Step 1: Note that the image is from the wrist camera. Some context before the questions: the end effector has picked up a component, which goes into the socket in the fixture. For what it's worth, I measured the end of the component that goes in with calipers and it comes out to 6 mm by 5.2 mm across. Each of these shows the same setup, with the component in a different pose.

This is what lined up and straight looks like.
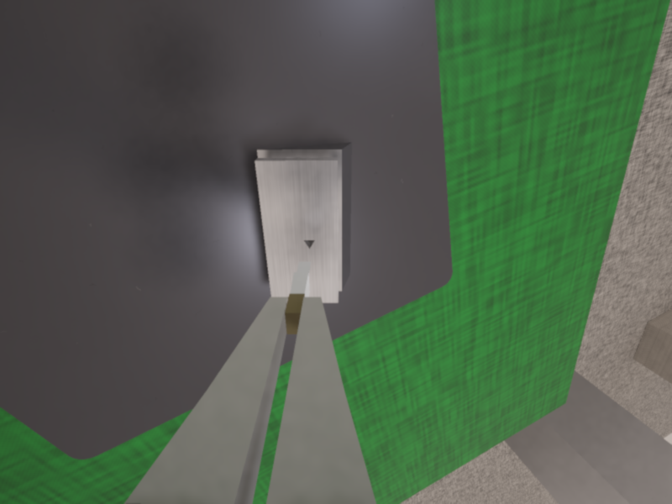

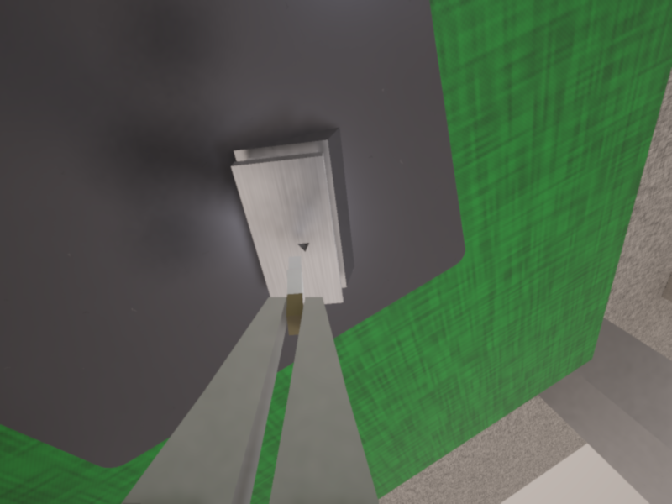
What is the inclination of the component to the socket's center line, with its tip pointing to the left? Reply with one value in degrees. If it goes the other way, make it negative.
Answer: 6
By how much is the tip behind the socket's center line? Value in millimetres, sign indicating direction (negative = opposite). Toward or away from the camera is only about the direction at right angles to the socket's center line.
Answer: 1.2
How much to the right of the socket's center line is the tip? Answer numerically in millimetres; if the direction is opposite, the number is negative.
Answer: -3.4
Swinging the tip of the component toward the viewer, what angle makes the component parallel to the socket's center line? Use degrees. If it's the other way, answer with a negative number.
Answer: 2

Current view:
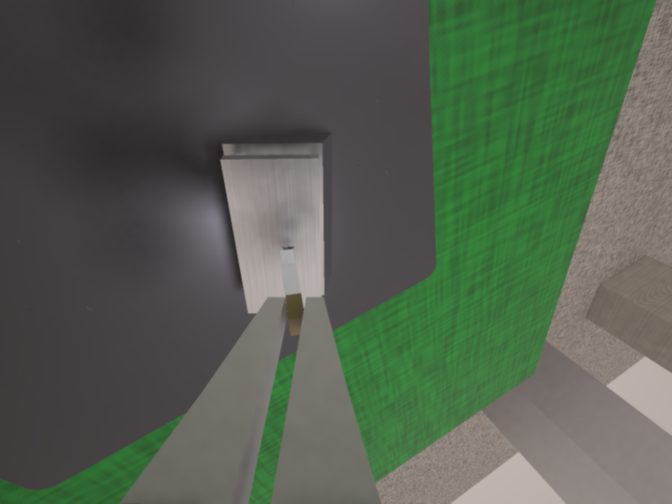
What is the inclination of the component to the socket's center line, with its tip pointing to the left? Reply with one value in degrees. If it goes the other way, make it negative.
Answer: 9
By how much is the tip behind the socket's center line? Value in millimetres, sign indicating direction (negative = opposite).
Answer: -1.6
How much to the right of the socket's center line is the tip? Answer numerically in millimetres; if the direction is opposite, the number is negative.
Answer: -0.5
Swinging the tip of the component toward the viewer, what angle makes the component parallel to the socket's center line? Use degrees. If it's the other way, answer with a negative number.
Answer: -7

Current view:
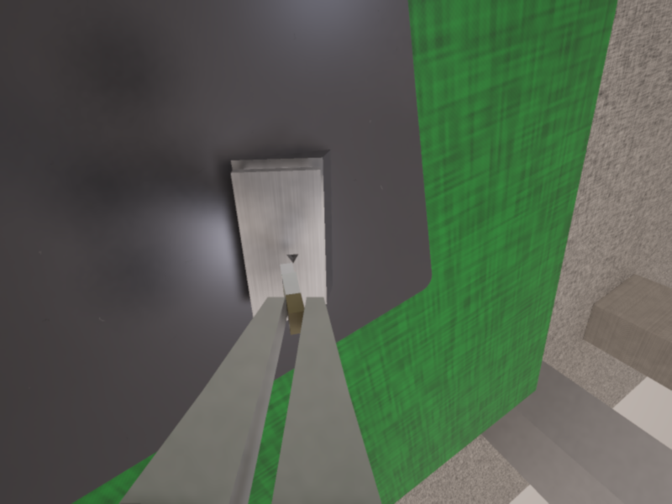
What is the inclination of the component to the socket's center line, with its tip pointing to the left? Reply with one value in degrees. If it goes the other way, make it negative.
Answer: 7
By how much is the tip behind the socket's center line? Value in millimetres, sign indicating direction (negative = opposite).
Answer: -0.9
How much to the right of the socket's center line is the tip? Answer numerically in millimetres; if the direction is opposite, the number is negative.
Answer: -3.1
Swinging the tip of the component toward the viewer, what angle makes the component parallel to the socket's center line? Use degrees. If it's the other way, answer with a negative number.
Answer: 1
